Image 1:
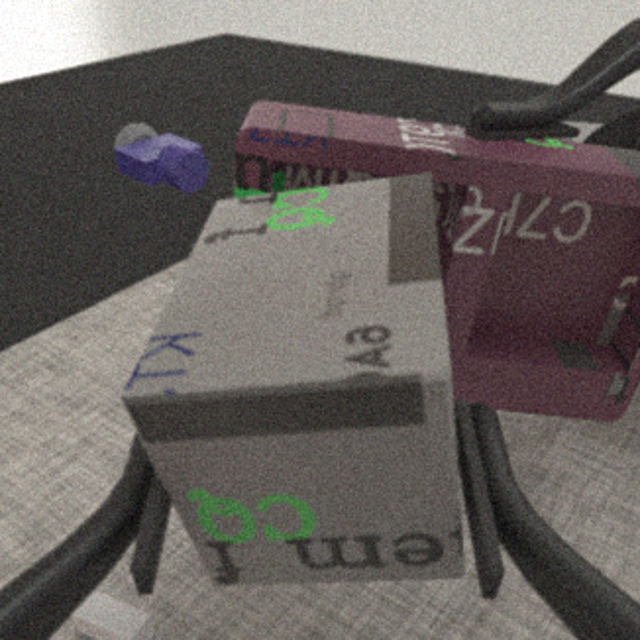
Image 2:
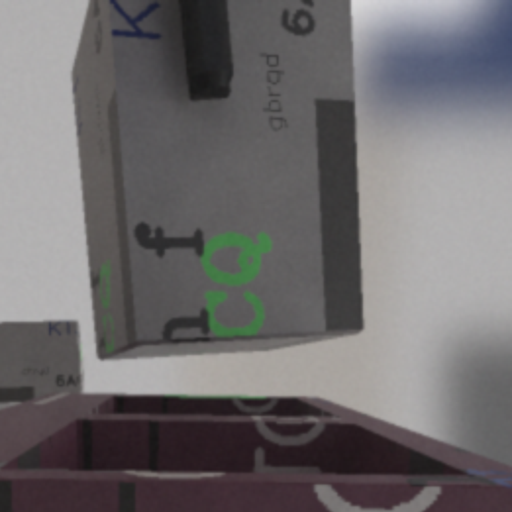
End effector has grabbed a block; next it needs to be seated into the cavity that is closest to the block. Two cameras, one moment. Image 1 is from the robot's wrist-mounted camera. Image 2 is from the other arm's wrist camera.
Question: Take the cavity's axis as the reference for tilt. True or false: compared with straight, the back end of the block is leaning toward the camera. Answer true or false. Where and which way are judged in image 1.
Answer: false

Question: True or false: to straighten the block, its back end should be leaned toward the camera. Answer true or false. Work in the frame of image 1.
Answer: true

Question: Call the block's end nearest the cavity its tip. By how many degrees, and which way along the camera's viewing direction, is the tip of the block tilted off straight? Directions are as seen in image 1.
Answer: 5° toward the camera

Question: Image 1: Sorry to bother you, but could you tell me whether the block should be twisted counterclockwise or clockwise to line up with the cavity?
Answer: Clockwise

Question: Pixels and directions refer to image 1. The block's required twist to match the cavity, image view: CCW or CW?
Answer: CW

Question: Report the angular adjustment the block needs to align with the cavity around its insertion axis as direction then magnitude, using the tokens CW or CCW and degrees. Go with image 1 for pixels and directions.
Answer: CW 17

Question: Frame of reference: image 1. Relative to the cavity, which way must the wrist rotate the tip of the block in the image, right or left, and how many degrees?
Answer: Left, 4 degrees

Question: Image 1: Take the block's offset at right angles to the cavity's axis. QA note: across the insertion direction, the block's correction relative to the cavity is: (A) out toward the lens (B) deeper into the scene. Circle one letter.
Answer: B

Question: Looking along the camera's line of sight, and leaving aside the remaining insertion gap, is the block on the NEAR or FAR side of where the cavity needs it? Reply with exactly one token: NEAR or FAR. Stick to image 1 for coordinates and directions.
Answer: NEAR

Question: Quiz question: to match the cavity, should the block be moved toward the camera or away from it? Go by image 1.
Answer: Away from it

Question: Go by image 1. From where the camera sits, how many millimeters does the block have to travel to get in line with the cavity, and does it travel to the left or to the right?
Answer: 4.3 mm, to the right

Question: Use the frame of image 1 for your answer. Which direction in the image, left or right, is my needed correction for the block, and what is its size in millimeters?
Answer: Right, 4.3 mm

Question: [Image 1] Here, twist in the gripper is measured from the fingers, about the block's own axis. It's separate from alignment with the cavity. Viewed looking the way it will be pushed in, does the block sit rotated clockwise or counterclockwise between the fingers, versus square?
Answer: counterclockwise
